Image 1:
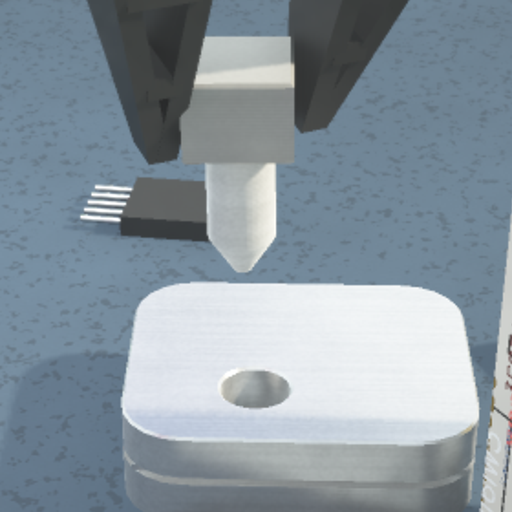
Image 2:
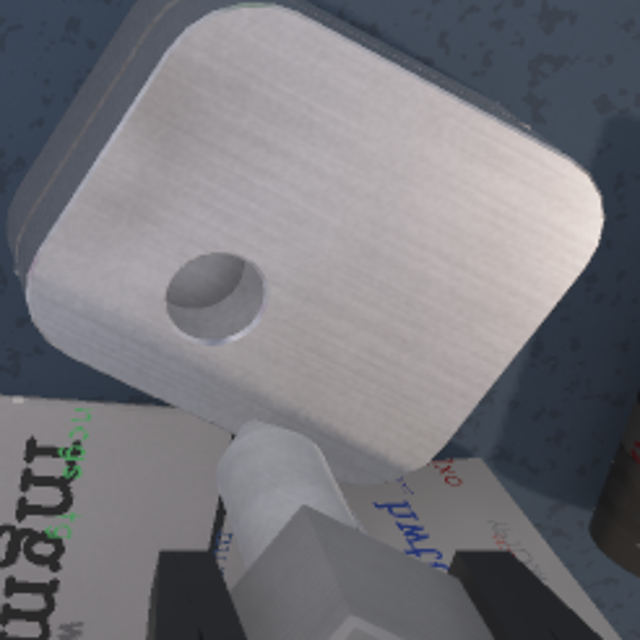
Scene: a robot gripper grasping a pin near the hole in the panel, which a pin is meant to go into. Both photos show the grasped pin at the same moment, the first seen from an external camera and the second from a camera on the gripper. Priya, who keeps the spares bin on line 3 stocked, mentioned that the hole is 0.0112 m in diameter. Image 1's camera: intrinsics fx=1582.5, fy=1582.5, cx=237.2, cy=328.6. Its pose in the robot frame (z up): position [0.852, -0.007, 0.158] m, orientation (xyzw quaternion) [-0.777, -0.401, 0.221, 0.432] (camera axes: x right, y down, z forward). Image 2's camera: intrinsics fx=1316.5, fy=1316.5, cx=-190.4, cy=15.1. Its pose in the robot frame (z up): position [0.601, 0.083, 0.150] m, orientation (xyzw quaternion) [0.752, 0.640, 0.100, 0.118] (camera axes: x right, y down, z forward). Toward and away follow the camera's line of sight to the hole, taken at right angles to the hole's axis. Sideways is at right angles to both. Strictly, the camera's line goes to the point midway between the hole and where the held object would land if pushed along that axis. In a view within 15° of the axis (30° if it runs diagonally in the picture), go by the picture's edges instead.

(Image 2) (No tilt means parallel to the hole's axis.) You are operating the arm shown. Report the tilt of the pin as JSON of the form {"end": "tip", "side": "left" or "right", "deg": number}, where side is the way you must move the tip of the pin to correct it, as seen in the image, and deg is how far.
{"end": "tip", "side": "left", "deg": 3.7}

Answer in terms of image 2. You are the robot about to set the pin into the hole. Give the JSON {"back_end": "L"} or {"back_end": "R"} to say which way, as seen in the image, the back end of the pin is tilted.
{"back_end": "L"}

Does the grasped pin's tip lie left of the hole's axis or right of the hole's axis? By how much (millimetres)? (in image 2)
3 mm left

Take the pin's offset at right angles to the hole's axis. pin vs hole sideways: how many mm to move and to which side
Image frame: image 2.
3 mm, right

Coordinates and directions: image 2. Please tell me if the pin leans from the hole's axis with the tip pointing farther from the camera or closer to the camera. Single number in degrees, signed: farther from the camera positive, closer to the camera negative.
-0.9
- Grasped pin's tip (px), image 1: (242, 267)
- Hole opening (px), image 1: (255, 386)
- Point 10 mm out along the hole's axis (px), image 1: (256, 333)
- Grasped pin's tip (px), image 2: (253, 431)
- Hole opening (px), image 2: (215, 299)
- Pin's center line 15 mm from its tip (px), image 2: (299, 542)
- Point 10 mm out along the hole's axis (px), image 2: (243, 347)
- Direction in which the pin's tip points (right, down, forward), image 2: [0.05, -0.35, 0.94]
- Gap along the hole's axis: 23 mm
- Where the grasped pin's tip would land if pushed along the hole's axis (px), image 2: (188, 308)
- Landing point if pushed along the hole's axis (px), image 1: (242, 395)

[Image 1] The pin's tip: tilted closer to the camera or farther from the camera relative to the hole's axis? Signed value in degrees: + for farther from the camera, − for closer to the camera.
3.6

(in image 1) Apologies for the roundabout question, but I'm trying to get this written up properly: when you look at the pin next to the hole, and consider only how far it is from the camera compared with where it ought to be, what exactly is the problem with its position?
It's too close to the camera

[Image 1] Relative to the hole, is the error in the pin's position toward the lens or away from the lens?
Toward the lens
